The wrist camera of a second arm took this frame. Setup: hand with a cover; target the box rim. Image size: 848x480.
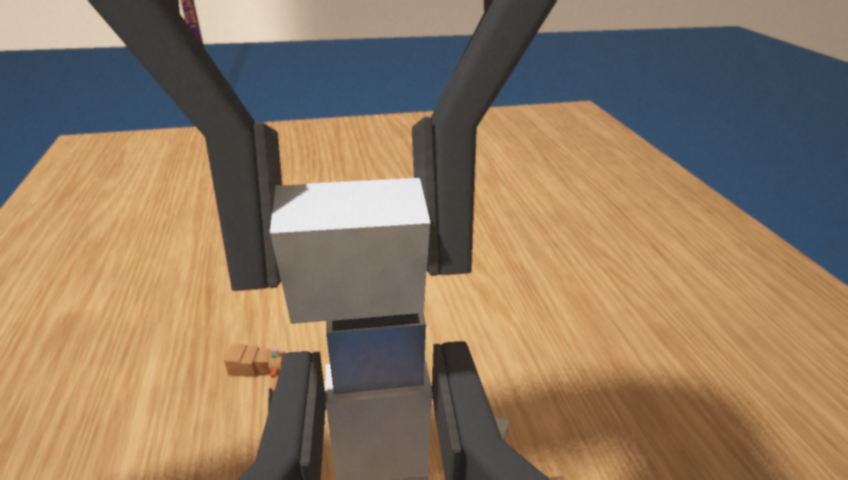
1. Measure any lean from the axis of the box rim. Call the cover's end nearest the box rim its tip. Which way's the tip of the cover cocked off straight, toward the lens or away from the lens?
Away
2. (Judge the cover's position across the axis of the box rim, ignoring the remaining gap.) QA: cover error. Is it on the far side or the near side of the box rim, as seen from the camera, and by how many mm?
Near side, 0.8 mm
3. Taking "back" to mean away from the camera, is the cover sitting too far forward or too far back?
too far forward
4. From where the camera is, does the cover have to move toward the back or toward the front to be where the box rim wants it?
back
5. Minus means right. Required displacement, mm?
-3.8 mm
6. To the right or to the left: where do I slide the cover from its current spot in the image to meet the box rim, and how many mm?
To the right, 3.8 mm
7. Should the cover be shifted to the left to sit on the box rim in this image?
No
